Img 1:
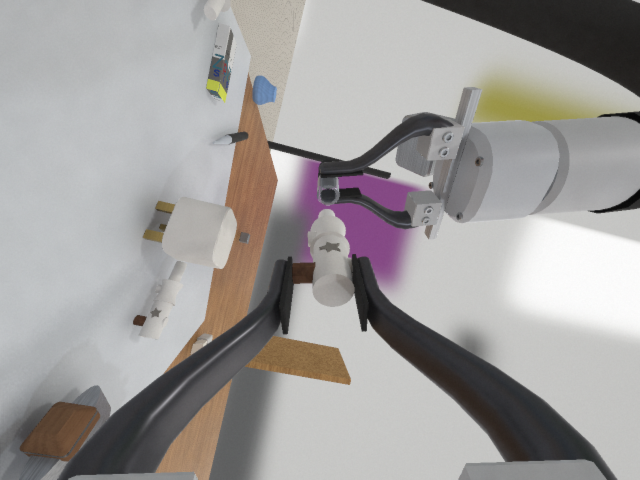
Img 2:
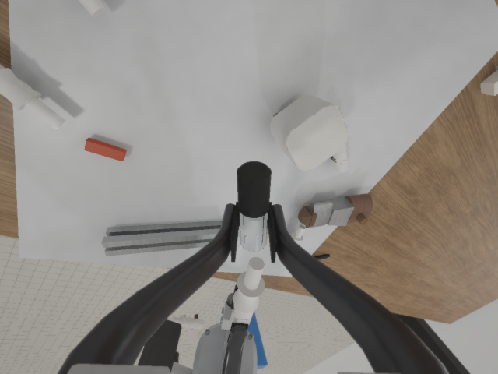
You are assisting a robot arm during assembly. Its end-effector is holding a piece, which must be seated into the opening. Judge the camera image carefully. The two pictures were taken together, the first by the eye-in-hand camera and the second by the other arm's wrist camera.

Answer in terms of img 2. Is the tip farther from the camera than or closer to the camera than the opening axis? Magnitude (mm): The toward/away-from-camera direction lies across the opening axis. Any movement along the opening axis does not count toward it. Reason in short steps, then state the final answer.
Img 2: tip at x=256, y=263, opening at x=253, y=240
Img 1: tip at x=326, y=216, opening at x=328, y=195
Let g be the gap along the axis, d the offset away from img 2's camera, and s the offset to the right in img 2
s ≈ 2.0 mm
In img 2 it looks 11.3 mm out along the axis: 0.66 g - 0.75 d + 0.01 s = 11.3
In img 1 it looks -0.7 mm across the axis (right is positive): -1.0 d + 0.03 s = -0.7
Solving: g = 18.0 mm, d = 0.8 mm
=> 0.8 mm farther
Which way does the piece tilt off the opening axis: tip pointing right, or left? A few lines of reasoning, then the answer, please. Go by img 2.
Tip at x=256, y=263
50 mm back along its center line: x=242, y=313
If it were straight, that would be at x=255, y=310
The difference has a component of 13.4 px left
At about 1.52 px/mm, that's 13.4 / 1.52 = 8.8 mm
Its rear end leans asin(8.8 / 50) = 10° that way, so its tip points right
=> right
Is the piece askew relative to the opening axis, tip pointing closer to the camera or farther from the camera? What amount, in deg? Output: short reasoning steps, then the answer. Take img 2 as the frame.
Tip at x=256, y=263
50 mm back along its center line: x=242, y=313
If it were straight, that would be at x=255, y=310
The difference has a component of 3.7 px closer to the camera
At about 1.63 px/mm, that's 3.7 / 1.63 = 2.3 mm
Its rear end leans asin(2.3 / 50) = 3° that way, so its tip points farther from the camera
=> 3 deg farther
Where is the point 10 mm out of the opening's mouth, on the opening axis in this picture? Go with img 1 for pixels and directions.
x=328, y=205
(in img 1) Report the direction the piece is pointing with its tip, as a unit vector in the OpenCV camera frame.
[-0.01, -0.48, 0.88]
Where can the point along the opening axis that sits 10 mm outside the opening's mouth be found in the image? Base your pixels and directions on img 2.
x=253, y=254
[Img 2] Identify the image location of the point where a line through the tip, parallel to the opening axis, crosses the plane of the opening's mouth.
x=257, y=239
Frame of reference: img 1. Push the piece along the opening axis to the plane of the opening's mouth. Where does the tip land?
x=326, y=199
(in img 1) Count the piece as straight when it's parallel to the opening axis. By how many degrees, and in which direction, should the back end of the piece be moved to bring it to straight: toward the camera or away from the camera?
10°, away from the camera
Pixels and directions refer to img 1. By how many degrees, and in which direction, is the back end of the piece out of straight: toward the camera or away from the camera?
10°, toward the camera
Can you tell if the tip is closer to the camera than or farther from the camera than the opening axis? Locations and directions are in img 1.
farther
